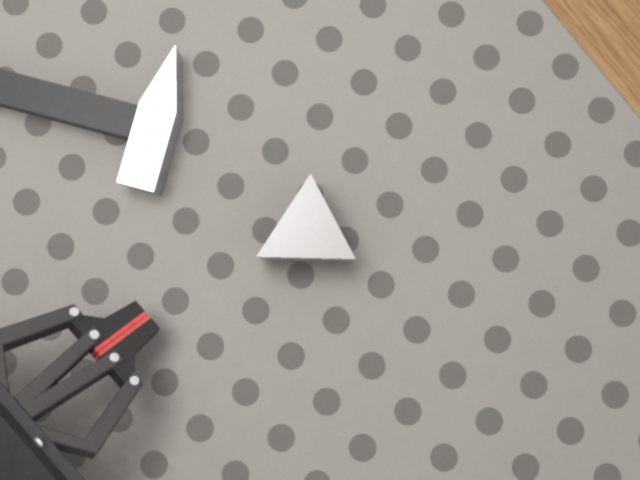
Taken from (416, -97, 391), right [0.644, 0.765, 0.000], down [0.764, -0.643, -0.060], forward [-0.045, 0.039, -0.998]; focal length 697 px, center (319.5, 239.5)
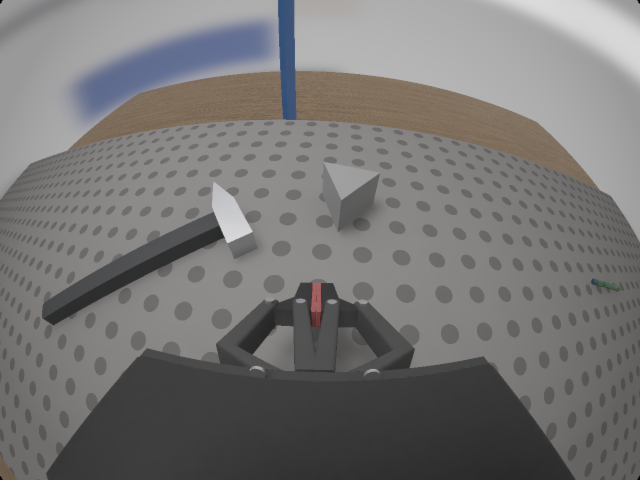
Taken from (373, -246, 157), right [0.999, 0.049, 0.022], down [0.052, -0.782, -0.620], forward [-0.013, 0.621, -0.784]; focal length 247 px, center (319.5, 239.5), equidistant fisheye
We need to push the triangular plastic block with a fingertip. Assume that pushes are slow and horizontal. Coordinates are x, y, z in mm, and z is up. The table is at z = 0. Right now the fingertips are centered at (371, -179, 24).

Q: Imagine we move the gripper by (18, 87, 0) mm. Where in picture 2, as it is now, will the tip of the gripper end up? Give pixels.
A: (344, 194)

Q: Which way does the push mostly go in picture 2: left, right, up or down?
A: up

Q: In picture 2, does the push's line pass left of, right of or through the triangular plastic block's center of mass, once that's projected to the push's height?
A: Through it

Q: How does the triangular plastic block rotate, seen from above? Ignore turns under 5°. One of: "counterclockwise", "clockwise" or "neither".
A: neither

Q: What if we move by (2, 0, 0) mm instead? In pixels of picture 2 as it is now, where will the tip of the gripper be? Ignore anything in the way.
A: (319, 290)
